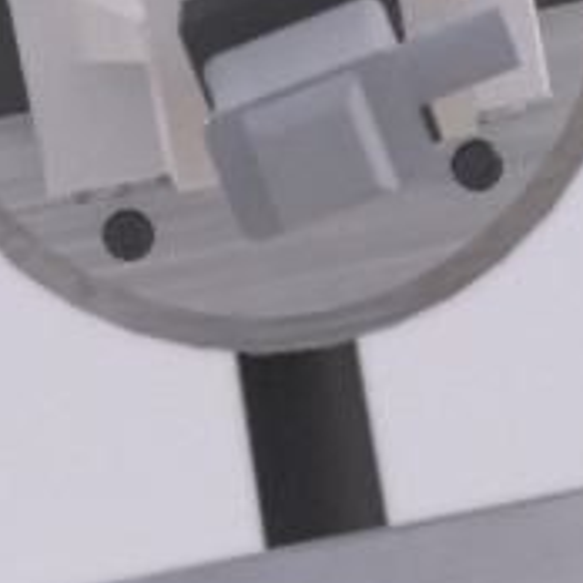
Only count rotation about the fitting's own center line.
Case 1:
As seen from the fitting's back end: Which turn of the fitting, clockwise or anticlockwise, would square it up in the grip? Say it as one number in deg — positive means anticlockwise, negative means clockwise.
10.8
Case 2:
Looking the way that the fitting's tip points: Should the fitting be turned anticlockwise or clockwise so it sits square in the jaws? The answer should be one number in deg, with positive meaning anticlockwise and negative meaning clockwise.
10.8
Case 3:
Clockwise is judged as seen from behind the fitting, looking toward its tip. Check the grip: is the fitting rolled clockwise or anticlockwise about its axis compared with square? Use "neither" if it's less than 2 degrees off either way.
clockwise
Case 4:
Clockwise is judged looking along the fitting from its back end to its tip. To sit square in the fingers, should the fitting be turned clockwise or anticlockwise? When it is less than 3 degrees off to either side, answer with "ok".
anticlockwise
